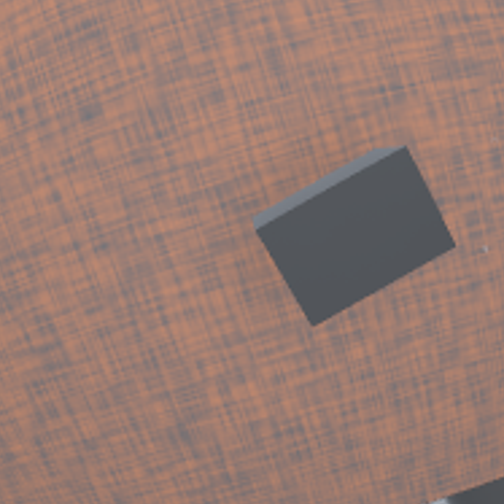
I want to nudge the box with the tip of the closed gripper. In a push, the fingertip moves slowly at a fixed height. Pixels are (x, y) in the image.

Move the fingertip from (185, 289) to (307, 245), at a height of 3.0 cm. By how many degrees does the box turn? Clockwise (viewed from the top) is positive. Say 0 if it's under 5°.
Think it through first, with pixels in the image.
In the image, it goes mostly right.
The center of mass is at (347, 229).
The push's line passes through the center of mass.
Pushing right, through the center of mass, slides it with almost no turn.
Answer: 0
